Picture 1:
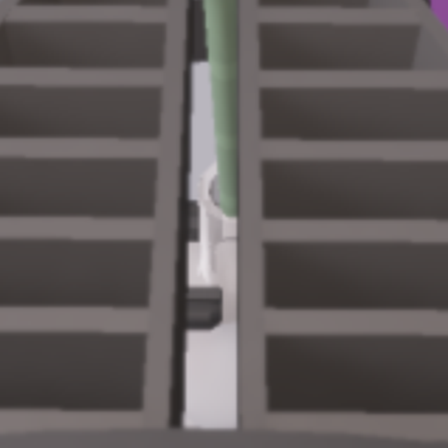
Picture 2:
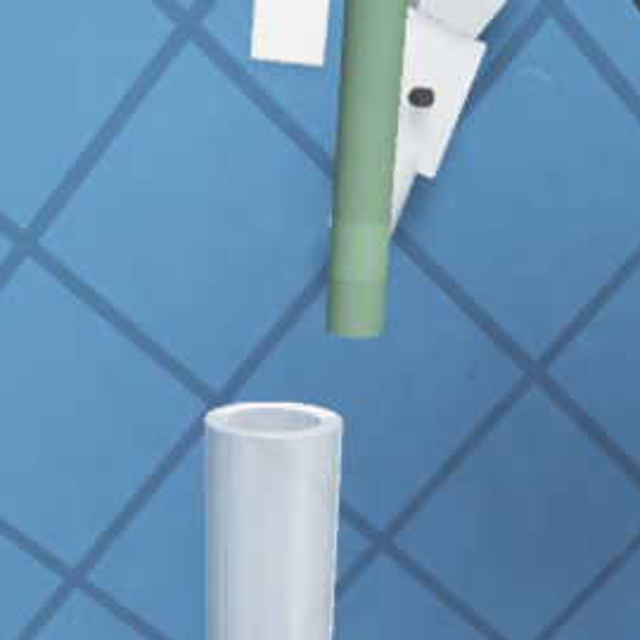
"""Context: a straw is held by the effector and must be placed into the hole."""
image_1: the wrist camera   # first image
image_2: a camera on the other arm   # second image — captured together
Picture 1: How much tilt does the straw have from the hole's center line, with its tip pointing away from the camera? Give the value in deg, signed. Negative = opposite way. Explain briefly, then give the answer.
If it were straight, the straw would be seen about 25° from end-on
It's seen about 24° from end-on
Its rear end leans 25 - 24 = 1° nearer to the camera, so its tip points further from the camera
Final answer: 1
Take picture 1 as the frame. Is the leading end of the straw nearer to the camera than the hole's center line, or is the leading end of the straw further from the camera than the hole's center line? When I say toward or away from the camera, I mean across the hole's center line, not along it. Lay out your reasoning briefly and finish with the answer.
Picture 1: tip at [234, 205], hole at [232, 189]
Picture 2: tip at [353, 330], hole at [273, 419]
Let g be the gap along the axis, d the offset away from picture 1's camera, and s the offset to the right in picture 1
s ≈ 0.4 mm
In picture 1 it looks -2.4 mm out along the axis: 0.43 g + 0.9 d = -2.4
In picture 2 it looks 6.7 mm out along the axis: 0.97 g + 0.25 s = 6.7
Solving: g = 6.8 mm, d = -5.9 mm
Final answer: nearer
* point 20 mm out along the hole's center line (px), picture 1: [232, 129]
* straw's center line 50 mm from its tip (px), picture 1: [224, 34]
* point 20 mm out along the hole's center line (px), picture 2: [279, 137]
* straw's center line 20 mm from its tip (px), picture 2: [374, 29]
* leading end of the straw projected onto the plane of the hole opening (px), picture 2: [348, 420]
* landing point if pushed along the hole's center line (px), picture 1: [233, 224]
